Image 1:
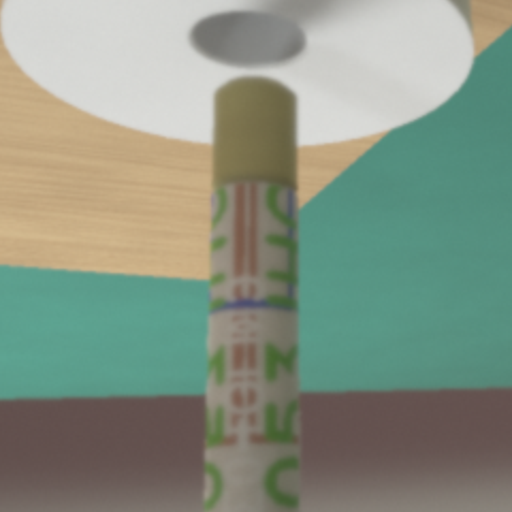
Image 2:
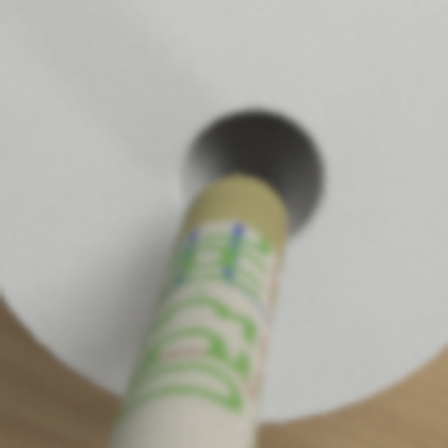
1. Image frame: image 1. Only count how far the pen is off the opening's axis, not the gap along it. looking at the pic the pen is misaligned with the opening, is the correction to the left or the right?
to the left
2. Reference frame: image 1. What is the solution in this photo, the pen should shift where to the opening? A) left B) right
A
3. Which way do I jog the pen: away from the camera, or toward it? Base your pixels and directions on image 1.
away
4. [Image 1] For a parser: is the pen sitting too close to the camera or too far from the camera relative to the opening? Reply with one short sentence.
It is too close to the camera.
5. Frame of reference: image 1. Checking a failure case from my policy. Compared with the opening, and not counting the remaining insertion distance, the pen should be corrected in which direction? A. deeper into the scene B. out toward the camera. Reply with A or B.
A
